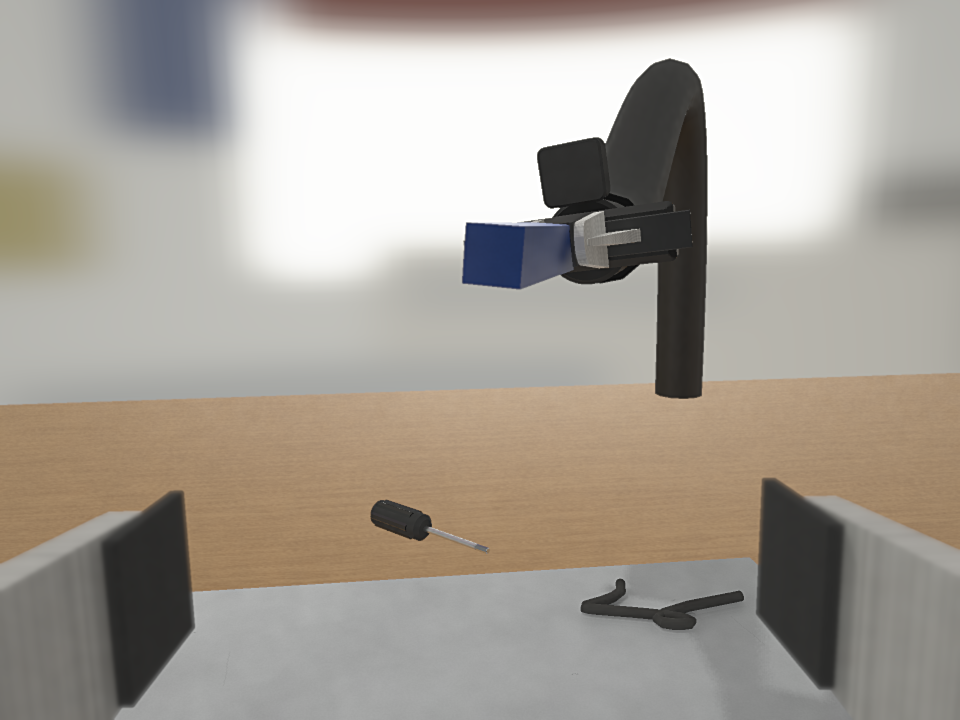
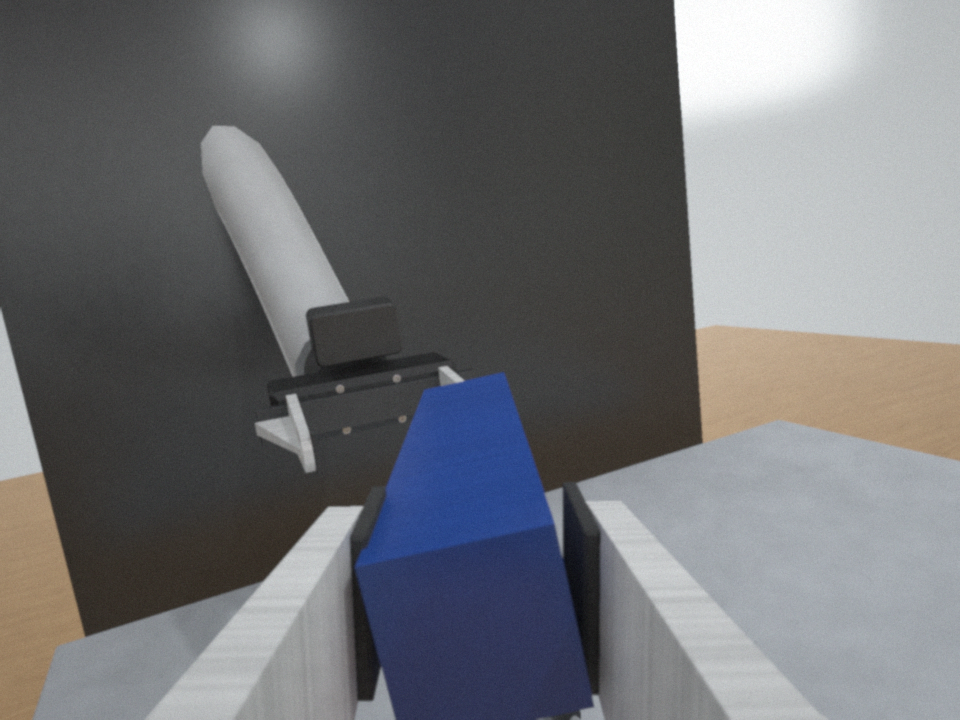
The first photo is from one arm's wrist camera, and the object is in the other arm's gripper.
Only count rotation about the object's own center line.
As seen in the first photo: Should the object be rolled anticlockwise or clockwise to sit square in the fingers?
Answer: anticlockwise
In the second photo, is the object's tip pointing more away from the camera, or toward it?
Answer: away
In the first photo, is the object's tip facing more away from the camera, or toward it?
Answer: toward
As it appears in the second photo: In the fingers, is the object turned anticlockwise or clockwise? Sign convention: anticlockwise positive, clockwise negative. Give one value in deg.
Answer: +12
